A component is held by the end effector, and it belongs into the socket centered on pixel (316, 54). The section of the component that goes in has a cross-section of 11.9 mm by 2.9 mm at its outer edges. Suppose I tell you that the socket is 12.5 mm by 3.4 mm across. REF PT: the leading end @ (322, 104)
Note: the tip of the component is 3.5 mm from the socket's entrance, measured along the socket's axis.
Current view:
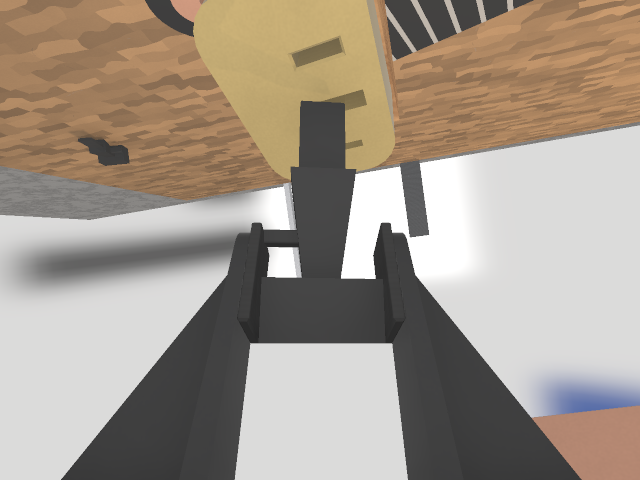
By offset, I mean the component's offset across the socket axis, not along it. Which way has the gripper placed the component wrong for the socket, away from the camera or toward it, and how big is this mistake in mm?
Away from the camera, 10.9 mm.
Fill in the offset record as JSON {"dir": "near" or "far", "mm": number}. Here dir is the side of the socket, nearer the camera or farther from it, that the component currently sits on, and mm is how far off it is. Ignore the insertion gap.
{"dir": "far", "mm": 10.9}
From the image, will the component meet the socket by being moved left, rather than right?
Yes
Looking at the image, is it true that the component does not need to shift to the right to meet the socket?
Yes
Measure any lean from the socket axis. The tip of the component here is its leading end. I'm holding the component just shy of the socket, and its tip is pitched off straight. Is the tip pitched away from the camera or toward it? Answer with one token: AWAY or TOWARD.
TOWARD
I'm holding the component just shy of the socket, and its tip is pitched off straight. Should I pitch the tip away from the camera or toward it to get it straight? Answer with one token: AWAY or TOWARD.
AWAY
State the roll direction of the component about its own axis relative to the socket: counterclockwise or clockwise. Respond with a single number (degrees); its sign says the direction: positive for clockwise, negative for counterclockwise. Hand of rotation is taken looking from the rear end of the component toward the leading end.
+25
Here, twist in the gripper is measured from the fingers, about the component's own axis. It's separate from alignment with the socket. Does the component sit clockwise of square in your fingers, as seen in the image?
Yes
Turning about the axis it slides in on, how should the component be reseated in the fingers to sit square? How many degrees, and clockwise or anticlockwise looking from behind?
4 degrees anticlockwise
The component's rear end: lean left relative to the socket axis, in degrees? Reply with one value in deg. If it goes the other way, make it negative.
-7
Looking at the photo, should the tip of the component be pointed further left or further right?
It should be pointed further right.
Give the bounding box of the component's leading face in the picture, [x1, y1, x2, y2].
[301, 100, 343, 109]
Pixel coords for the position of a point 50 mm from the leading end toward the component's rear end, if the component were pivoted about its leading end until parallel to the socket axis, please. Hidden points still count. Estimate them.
(302, 265)
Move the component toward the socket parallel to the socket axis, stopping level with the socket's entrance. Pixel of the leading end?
(323, 97)
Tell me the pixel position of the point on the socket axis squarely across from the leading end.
(315, 62)
